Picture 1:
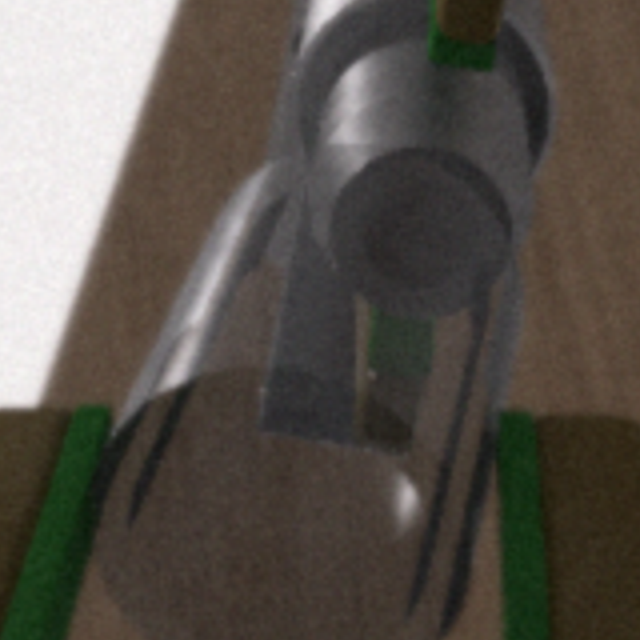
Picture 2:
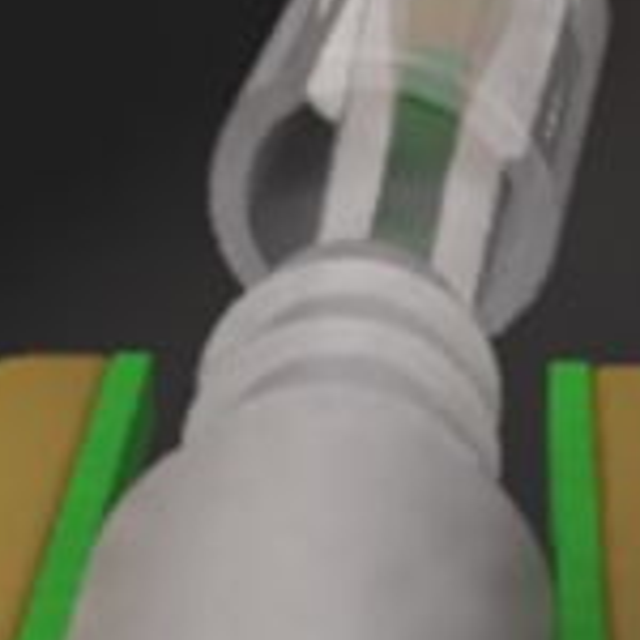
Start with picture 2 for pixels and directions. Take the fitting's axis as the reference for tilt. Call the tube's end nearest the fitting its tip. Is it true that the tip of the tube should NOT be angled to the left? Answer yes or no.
yes

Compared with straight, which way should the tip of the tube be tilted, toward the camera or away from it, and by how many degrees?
Toward the camera, 7°

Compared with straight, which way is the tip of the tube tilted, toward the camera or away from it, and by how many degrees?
Away from the camera, 7°

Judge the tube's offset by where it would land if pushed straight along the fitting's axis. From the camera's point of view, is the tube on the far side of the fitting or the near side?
The near side

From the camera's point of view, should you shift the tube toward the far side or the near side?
The far side

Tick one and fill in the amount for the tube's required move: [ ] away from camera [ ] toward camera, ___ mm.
Away from camera, 3 mm
